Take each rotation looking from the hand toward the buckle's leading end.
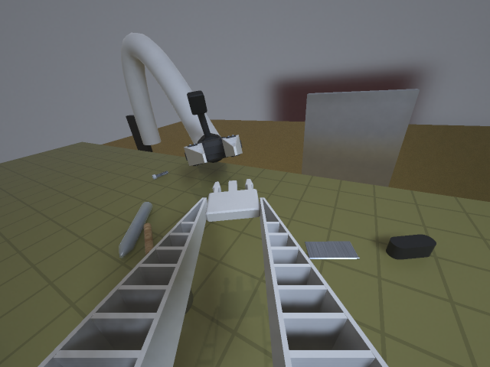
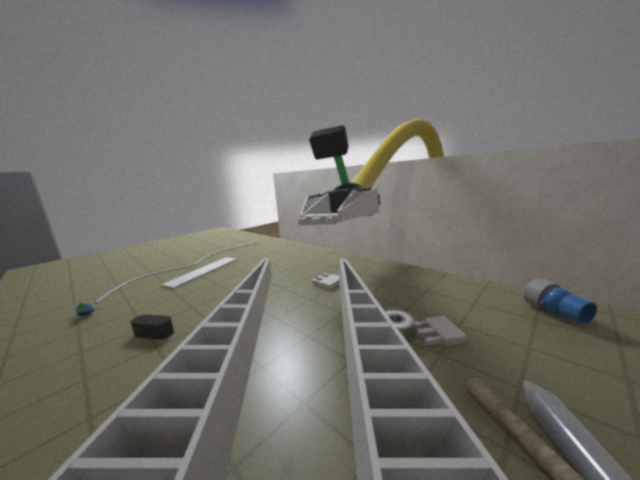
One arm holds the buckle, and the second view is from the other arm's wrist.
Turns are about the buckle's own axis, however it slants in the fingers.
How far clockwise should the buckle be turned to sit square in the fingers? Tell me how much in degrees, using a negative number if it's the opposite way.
4

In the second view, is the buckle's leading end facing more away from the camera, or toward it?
Toward
